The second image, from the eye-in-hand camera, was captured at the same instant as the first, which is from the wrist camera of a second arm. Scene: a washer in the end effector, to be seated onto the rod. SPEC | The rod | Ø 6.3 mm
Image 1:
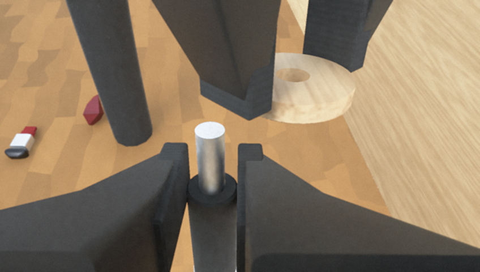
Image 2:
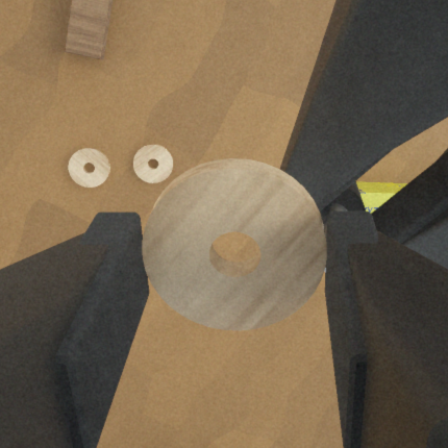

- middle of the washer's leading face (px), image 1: (290, 92)
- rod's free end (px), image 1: (209, 129)
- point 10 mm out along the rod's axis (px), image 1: (208, 87)
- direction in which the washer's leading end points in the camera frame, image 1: [-0.02, 0.82, 0.58]
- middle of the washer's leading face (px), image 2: (236, 240)
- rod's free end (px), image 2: (342, 263)
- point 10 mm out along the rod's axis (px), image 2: (350, 298)
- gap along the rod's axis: 6.5 mm
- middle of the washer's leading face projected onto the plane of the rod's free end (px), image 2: (239, 220)
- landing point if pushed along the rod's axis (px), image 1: (287, 118)
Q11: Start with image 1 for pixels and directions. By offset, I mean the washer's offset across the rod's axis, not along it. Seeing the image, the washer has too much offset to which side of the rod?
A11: The right
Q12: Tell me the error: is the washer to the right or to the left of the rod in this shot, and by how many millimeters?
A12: To the right, 16.9 millimeters
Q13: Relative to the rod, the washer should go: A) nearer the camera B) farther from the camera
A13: A
